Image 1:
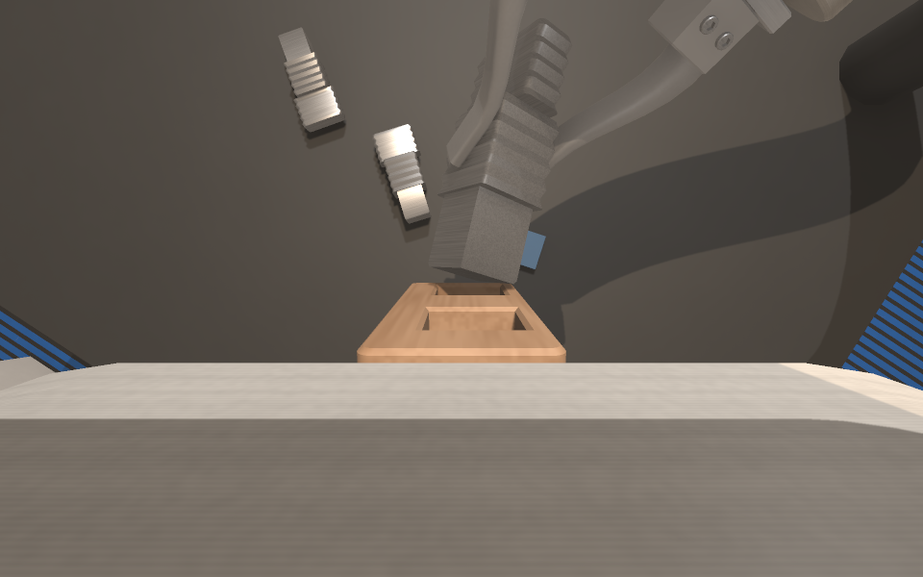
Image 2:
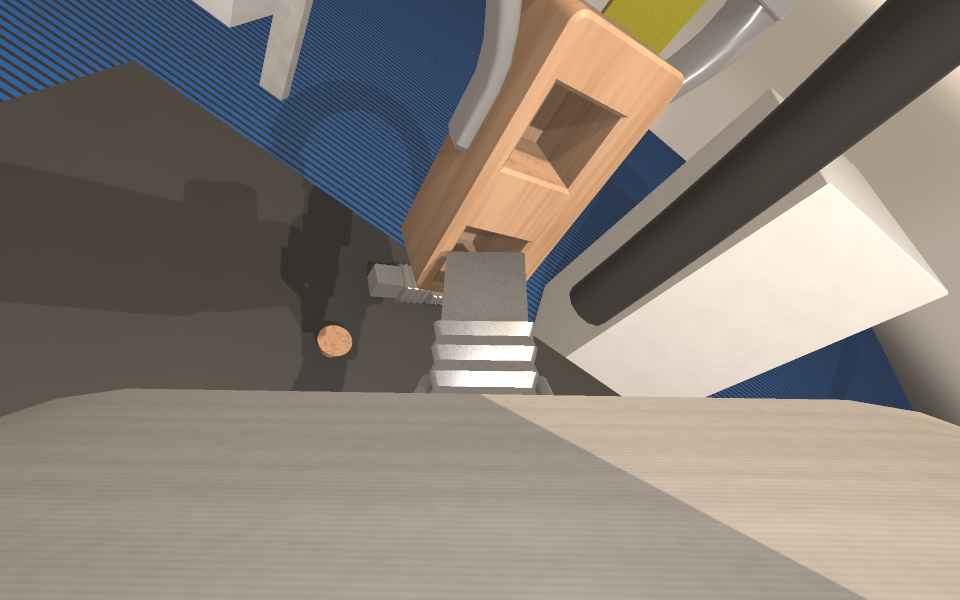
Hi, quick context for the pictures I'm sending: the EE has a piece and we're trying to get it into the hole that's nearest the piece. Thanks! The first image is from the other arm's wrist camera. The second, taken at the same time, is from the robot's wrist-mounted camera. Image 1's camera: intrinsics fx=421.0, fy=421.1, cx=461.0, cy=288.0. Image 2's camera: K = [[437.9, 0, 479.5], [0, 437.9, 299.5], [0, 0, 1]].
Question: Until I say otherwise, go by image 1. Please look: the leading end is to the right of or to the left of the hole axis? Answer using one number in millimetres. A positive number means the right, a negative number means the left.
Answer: 0.3
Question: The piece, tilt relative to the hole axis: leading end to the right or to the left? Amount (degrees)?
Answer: left, 13°
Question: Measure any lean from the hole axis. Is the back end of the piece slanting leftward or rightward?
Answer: It slants rightward.
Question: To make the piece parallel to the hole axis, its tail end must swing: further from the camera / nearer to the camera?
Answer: nearer
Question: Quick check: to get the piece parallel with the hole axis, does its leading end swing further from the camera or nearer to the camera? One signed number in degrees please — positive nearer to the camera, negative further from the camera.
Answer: -13
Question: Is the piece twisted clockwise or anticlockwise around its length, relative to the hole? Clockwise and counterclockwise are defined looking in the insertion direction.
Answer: anticlockwise
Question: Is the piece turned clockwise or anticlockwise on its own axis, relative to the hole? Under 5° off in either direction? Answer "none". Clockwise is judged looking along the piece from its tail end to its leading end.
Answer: anticlockwise
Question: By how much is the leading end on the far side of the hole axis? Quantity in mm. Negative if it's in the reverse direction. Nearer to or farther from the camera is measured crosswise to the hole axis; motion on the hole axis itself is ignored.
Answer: 0.1
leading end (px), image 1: [470, 275]
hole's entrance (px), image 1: [469, 289]
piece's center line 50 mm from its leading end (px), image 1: [503, 134]
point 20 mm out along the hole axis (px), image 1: [469, 229]
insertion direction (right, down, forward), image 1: [0.00, 0.99, 0.15]
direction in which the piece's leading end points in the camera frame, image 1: [-0.23, 0.97, -0.07]
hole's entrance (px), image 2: [481, 263]
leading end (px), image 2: [485, 274]
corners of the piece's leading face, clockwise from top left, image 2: [448, 251], [522, 252], [517, 294], [452, 293]
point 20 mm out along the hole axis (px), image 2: [502, 313]
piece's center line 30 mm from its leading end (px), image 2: [484, 364]
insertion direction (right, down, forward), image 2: [-0.29, -0.75, 0.59]
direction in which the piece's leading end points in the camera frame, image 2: [0.02, -0.83, 0.56]
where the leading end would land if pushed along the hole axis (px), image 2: [480, 263]
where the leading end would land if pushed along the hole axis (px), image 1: [470, 288]
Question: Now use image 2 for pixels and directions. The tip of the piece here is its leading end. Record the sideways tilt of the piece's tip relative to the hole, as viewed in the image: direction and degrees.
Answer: Right, 18°
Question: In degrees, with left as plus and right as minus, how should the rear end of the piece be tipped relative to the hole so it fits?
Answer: -18°
